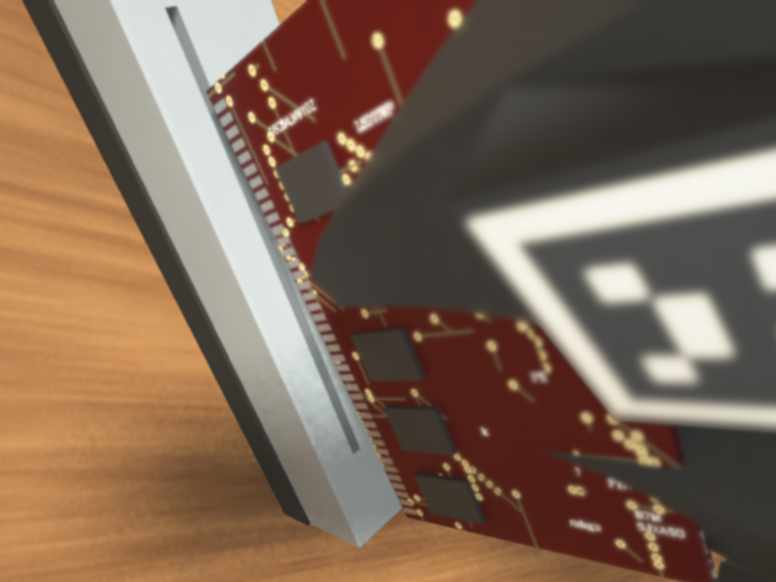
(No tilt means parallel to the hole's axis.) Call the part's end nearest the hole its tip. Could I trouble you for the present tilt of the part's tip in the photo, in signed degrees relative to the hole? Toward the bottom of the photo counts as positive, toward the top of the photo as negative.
+8°

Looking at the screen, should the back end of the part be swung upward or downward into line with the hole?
downward

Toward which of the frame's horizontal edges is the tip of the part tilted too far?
Toward the bottom edge

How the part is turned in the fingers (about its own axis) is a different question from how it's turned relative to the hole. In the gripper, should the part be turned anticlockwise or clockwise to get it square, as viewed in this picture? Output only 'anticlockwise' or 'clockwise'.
anticlockwise

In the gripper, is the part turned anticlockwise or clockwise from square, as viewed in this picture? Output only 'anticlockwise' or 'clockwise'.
clockwise

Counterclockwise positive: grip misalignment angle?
-28°

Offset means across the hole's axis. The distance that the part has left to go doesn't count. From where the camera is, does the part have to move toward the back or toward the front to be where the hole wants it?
front

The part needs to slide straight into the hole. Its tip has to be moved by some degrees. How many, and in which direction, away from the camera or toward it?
2 degrees, toward the camera.

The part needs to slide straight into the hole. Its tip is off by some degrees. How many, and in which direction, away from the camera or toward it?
2 degrees, away from the camera.

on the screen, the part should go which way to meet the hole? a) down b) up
b
